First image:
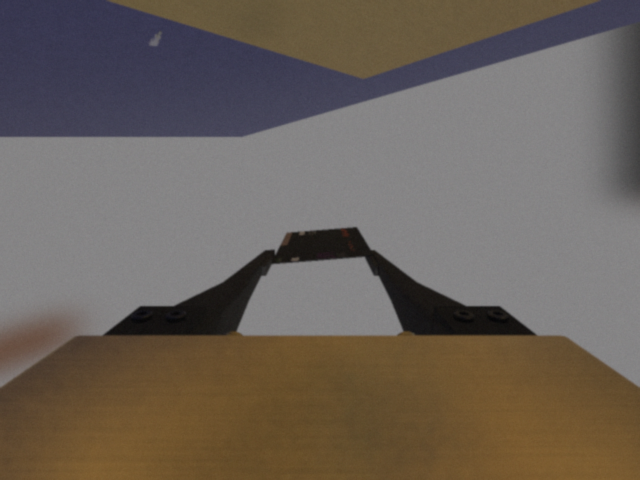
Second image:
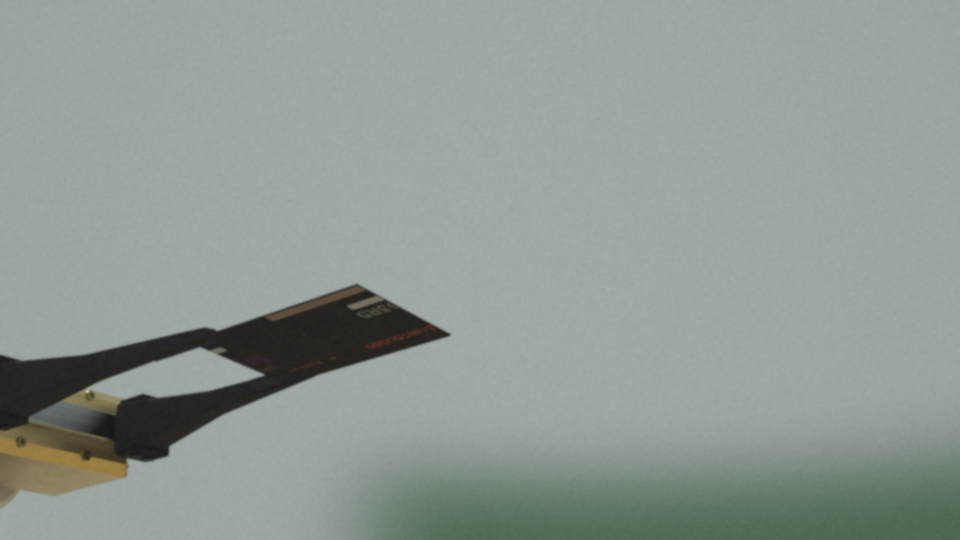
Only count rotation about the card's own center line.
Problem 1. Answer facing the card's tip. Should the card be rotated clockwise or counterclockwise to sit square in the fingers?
counterclockwise

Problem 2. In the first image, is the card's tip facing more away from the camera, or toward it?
away

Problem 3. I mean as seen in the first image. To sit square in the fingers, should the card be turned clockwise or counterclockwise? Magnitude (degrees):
clockwise, 5°
